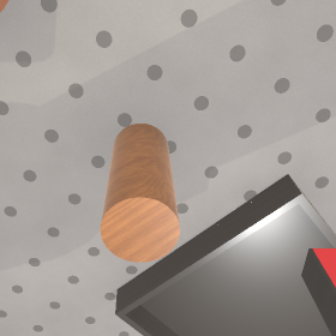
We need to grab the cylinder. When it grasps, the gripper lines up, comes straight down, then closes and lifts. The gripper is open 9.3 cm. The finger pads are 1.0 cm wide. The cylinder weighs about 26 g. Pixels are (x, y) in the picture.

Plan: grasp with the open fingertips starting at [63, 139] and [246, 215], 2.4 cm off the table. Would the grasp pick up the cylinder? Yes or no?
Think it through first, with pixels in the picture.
Way in: clear.
The fingers overlap it by 4.6 cm from their tips.
Width at the pads: 2.7 cm
Once gripped, the pads press on it head-on.
Weight: about 26 g
Center of mass: [140, 183], 0.0 cm horizontally from the middle of where it's gripped
The pads can hold that.
Answer: Yes
